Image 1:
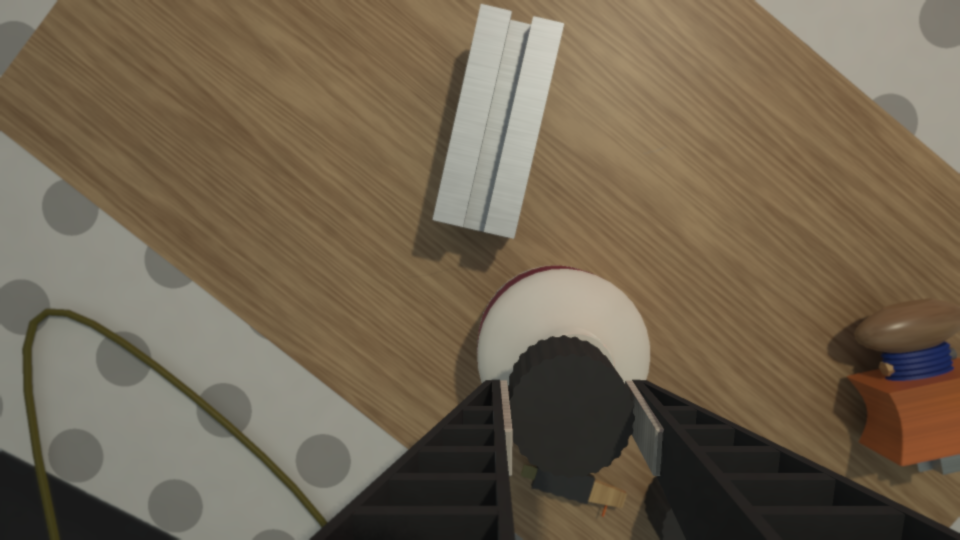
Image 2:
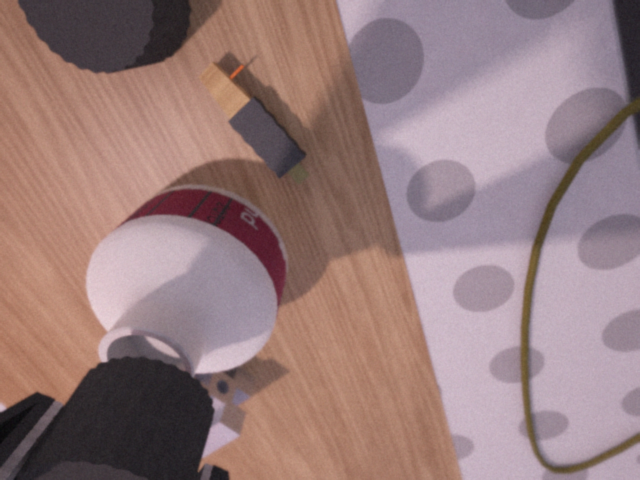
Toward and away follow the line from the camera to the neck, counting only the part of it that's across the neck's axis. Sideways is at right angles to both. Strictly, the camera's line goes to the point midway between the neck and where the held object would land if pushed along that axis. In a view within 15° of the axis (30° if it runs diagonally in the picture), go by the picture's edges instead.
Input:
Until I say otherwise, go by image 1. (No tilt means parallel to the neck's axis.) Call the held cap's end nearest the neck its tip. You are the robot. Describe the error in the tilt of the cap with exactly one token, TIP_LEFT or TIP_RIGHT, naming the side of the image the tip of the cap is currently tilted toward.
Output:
TIP_RIGHT
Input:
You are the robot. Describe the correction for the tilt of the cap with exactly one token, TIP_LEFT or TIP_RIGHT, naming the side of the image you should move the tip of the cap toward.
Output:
TIP_LEFT
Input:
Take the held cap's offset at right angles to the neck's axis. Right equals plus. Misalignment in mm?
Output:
-5.9 mm
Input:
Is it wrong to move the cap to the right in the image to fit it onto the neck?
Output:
No
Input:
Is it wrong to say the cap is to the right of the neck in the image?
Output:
Yes
